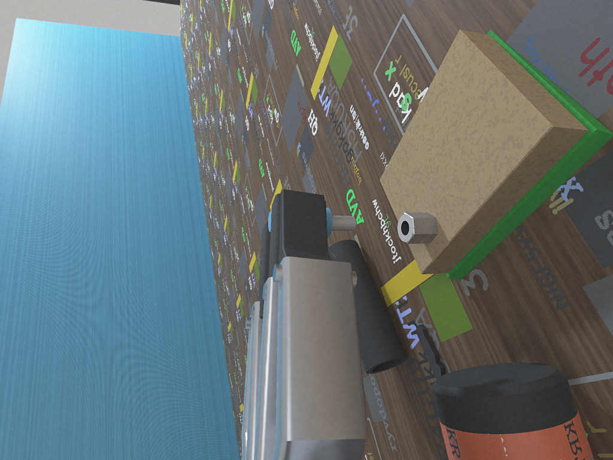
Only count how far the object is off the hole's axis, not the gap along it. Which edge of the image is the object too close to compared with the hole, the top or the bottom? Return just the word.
top
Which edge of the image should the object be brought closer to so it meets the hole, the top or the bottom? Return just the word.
bottom
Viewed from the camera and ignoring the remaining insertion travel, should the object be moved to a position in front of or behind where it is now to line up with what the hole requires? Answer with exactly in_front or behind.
behind
